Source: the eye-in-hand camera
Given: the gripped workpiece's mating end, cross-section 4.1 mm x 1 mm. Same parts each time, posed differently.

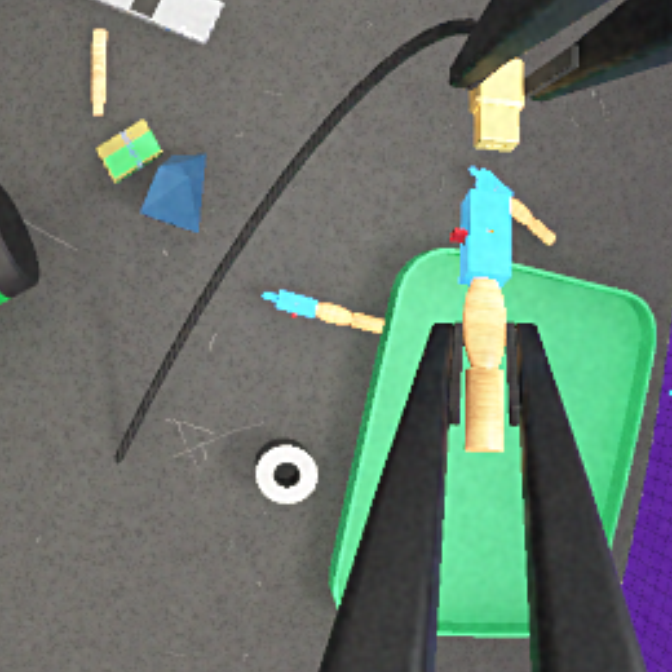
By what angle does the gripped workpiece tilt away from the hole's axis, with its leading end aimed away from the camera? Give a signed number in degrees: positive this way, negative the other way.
12

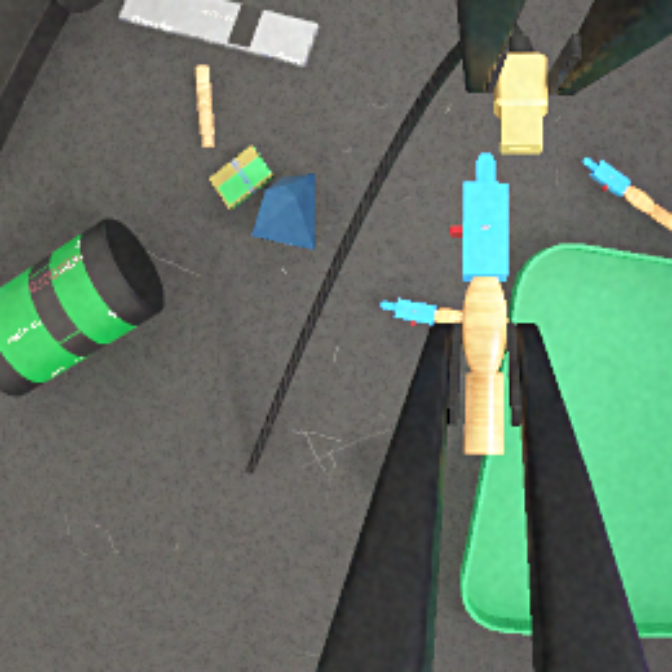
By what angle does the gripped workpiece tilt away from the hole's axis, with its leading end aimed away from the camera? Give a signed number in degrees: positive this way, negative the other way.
1

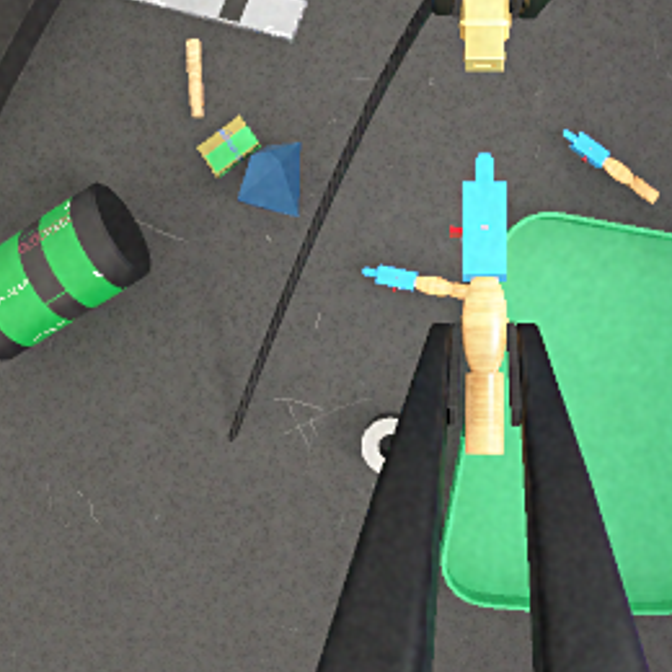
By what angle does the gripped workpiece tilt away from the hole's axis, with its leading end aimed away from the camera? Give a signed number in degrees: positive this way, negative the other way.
0

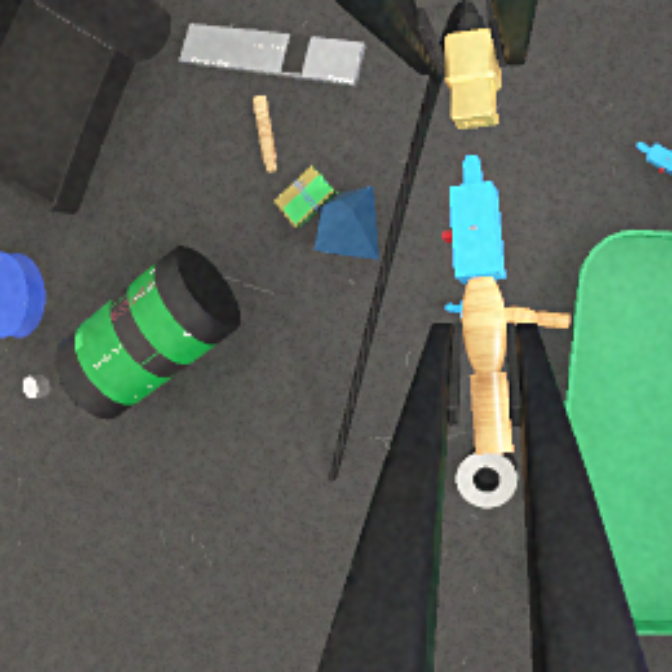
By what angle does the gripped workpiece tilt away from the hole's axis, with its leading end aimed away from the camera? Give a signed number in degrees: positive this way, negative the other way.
1
